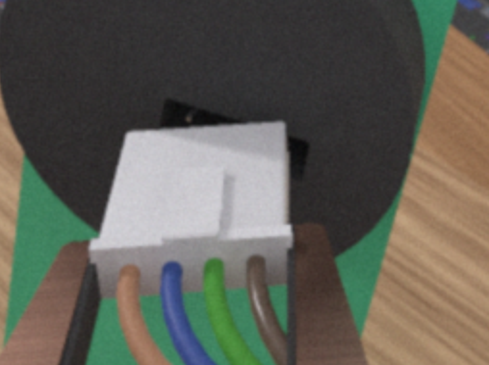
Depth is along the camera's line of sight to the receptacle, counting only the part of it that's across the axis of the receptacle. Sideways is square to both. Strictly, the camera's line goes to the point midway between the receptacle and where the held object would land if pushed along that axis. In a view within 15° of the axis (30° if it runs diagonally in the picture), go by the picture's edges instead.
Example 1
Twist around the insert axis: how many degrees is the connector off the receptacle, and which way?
13°, counterclockwise
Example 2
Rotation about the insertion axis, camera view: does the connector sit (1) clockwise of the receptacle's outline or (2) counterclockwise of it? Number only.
2
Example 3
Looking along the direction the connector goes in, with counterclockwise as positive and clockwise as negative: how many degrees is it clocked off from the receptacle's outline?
13°
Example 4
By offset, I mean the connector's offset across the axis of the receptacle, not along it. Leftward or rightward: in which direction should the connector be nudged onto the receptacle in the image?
Rightward
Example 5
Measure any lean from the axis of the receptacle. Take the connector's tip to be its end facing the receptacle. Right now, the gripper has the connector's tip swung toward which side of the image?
Left
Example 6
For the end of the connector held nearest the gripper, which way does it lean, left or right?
right
